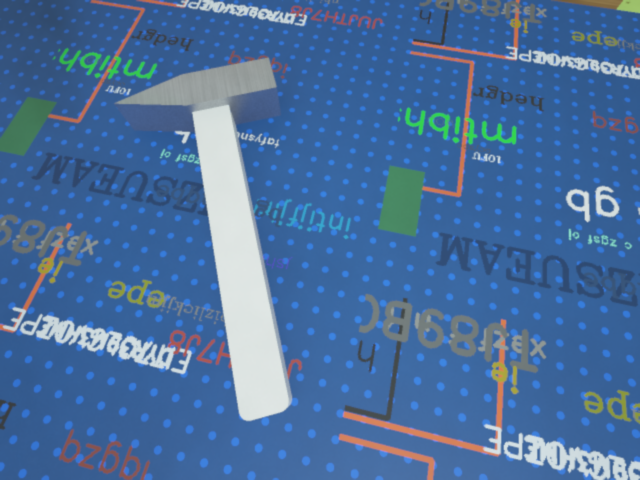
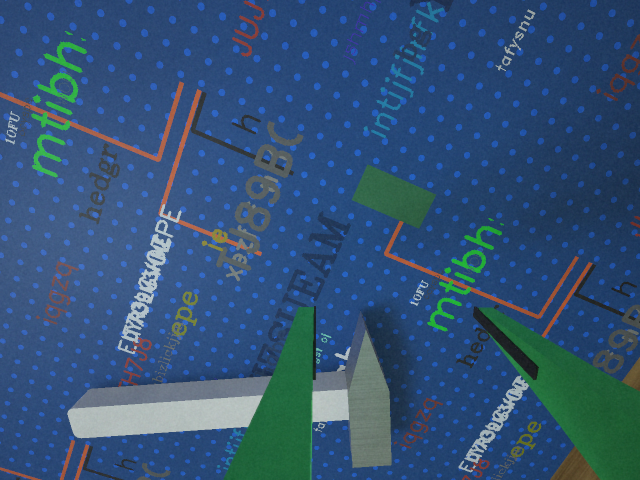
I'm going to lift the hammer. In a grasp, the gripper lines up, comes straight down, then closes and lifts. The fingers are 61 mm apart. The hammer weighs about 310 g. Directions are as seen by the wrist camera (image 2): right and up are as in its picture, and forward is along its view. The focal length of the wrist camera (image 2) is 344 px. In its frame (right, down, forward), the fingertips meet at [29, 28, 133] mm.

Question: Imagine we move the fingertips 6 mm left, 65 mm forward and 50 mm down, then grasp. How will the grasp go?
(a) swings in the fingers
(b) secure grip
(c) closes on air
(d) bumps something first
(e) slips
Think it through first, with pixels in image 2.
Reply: Open fingertips: [307, 374] and [413, 374]
Their height above the table: 10 mm
Way in: clear.
The fingers overlap it by 13 mm from their tips.
Width at the pads: 21 mm
Once gripped, the pads press on it about 10° from head-on.
Weight: about 310 g
Center of mass: [350, 401], 19 mm horizontally from the middle of where it's gripped
The pads can hold that.
Answer: b
